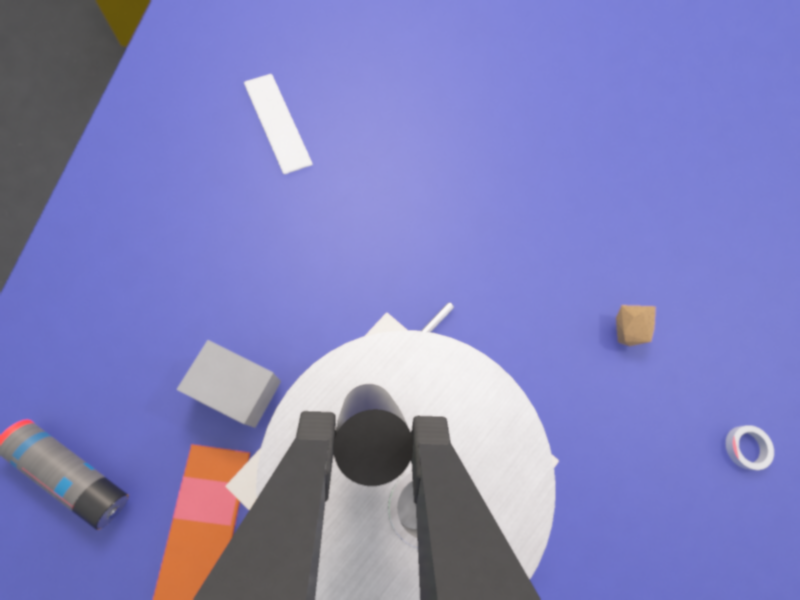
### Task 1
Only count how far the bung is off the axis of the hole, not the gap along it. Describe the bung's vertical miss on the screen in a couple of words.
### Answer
Too far up
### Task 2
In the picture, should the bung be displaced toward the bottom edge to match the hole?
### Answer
Yes
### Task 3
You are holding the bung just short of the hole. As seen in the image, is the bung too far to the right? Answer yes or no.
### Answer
No
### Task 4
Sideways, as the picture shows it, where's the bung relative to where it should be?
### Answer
Too far left
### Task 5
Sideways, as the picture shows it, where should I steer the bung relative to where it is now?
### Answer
Further right
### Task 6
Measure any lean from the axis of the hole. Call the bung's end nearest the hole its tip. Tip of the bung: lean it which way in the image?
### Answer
Right
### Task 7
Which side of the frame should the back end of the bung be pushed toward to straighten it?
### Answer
Left
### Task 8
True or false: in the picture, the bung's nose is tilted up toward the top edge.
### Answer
True
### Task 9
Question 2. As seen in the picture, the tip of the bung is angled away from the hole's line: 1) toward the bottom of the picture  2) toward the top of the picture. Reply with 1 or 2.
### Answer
2
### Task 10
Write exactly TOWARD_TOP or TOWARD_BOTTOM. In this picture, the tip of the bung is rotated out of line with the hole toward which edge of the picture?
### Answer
TOWARD_TOP
